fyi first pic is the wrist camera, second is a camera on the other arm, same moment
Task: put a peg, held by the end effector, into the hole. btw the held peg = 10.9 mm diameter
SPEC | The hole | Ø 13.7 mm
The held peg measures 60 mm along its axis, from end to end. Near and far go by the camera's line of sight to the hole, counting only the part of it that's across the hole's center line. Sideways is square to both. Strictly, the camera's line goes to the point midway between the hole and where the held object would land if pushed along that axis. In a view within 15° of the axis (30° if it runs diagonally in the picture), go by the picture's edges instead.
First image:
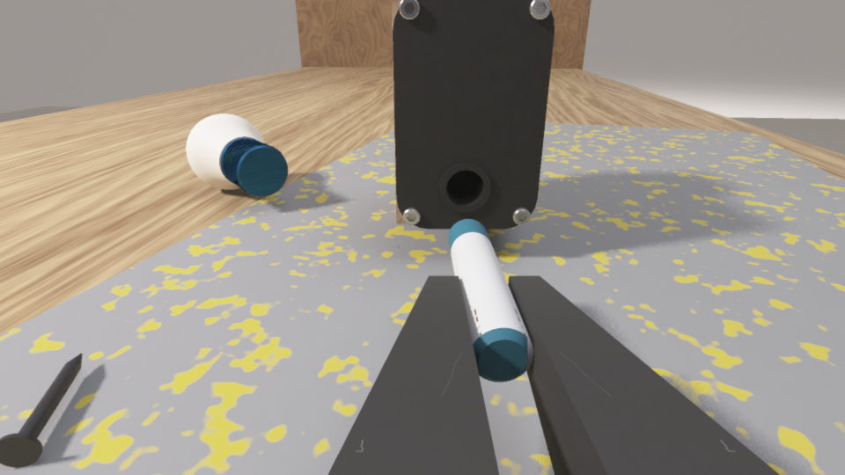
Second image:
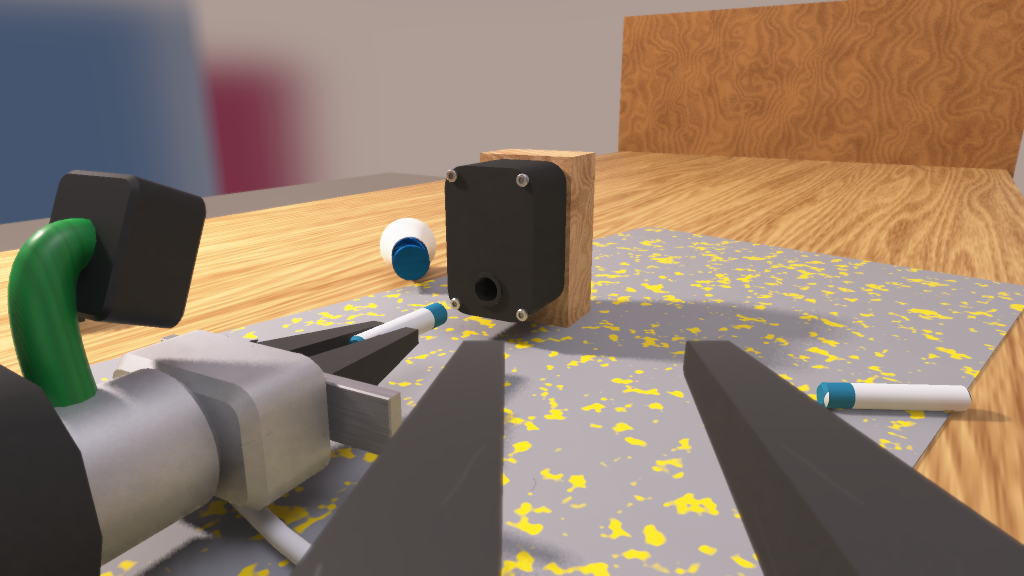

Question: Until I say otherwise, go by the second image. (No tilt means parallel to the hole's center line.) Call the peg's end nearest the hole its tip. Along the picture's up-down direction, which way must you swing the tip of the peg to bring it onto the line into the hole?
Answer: Upward

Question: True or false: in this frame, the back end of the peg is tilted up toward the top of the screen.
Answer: True

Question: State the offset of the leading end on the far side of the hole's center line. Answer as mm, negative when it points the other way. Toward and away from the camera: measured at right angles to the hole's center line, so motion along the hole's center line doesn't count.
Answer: 3.2

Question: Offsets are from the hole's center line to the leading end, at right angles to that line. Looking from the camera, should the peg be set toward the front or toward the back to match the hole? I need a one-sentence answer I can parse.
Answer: It should be set toward the front.

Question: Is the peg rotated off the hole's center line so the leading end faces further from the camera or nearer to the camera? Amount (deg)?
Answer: Further, 2°

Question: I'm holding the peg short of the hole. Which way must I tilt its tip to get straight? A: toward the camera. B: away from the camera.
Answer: A

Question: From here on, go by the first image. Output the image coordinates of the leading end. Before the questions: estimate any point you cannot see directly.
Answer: (467, 235)

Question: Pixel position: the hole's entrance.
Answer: (465, 188)

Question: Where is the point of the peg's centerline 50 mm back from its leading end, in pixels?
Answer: (494, 328)

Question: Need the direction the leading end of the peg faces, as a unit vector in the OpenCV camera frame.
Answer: [-0.01, -0.35, 0.94]

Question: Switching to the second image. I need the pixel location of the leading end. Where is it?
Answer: (439, 313)

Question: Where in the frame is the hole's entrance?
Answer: (485, 289)

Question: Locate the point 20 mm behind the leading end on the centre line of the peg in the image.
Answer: (415, 324)

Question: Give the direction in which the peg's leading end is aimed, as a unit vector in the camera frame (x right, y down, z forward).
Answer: [0.46, -0.21, 0.86]

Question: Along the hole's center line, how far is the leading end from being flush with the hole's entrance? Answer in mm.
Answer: 39.5 mm

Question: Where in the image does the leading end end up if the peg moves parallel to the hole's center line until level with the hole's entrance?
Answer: (481, 292)

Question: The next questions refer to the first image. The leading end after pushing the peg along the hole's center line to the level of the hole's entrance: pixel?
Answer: (457, 193)
